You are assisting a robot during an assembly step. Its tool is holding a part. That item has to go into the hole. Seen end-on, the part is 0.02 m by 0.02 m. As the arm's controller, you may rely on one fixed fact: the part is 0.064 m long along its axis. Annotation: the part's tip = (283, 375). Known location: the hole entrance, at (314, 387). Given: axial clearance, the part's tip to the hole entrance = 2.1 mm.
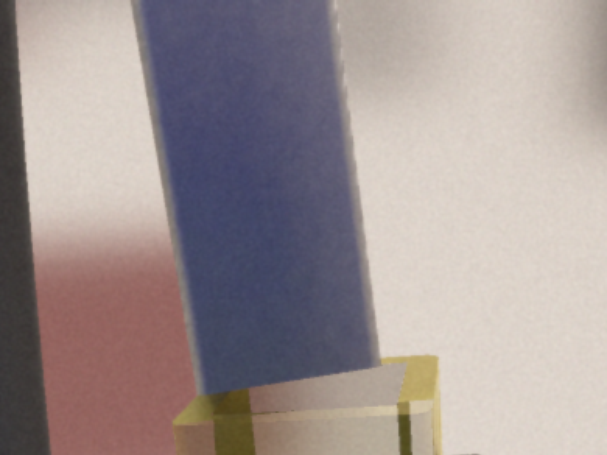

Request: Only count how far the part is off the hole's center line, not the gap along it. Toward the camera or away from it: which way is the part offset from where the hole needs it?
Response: Toward
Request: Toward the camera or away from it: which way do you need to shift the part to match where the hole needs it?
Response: Away
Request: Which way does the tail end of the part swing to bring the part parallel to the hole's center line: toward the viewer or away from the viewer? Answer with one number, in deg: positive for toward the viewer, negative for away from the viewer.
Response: 9
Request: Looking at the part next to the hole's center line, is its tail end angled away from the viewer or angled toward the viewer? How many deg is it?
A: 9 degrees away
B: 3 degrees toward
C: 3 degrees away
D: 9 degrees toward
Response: A
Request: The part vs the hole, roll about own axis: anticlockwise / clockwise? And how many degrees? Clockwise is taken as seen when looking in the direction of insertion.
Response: 15 degrees anticlockwise
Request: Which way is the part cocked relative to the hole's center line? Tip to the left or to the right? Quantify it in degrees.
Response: 3 degrees right
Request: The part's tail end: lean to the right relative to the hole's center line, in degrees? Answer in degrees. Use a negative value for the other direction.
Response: -3
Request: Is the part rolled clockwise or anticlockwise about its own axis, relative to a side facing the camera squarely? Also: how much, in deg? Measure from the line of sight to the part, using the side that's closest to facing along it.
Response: 4 degrees anticlockwise
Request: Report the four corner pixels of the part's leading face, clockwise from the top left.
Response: (197, 383), (356, 358), (384, 366), (197, 396)
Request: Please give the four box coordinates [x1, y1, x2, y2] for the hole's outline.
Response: [210, 362, 407, 415]
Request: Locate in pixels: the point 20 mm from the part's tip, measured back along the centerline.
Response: (256, 193)
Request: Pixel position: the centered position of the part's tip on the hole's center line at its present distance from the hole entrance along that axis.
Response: (313, 369)
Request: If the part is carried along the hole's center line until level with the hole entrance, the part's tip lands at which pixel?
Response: (285, 393)
